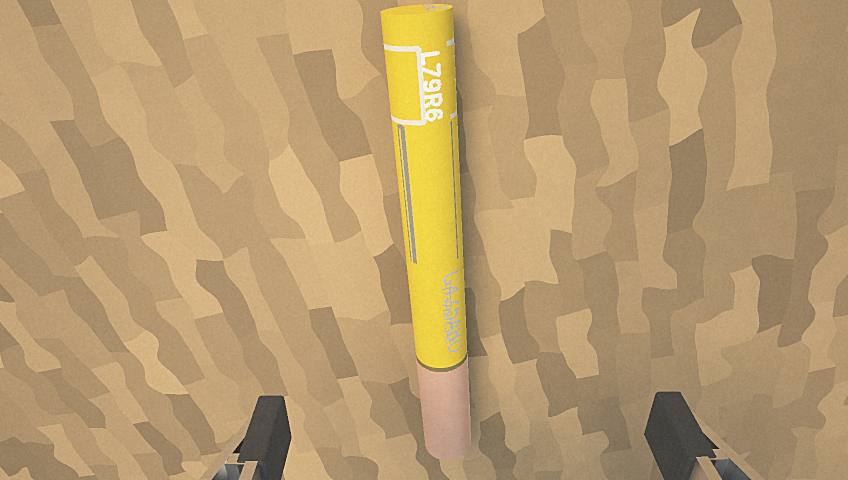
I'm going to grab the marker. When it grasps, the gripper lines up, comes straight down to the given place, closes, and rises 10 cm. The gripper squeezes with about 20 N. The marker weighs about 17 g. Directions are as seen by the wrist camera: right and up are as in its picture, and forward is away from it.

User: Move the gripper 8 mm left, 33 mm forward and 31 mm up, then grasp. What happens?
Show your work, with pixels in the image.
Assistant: Open fingertips: [289, 272] and [573, 269]
Their height above the table: 5 mm
Way in: clear.
The fingers overlap it by 12 mm from their tips.
Width at the pads: 16 mm
Once gripped, the pads press on it head-on.
Weight: about 17 g
Center of mass: [435, 275], 1 mm horizontally from the middle of where it's gripped
The pads can hold that.
Answer: It's held firmly, and lifts cleanly.

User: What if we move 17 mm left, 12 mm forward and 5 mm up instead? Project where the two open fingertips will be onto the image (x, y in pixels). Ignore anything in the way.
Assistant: [233, 383] and [562, 380]

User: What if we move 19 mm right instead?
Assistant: [371, 416] and [731, 413]

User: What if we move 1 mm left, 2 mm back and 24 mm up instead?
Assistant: [280, 315] and [646, 312]

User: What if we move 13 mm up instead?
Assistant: [288, 360] and [648, 357]
